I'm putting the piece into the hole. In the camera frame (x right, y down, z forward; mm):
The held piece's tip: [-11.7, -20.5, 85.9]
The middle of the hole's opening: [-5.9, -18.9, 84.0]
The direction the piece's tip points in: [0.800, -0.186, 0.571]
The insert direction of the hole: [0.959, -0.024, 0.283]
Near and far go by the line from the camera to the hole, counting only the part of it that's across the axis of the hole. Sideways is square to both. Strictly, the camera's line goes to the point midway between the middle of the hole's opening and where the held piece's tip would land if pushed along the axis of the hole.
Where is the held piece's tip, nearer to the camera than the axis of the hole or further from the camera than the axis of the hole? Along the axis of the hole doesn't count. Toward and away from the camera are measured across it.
further
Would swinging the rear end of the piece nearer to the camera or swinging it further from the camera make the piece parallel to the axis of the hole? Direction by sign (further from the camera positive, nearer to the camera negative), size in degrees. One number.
21
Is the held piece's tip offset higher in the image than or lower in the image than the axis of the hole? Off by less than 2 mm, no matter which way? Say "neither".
neither
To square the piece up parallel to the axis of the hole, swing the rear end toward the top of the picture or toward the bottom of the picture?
up
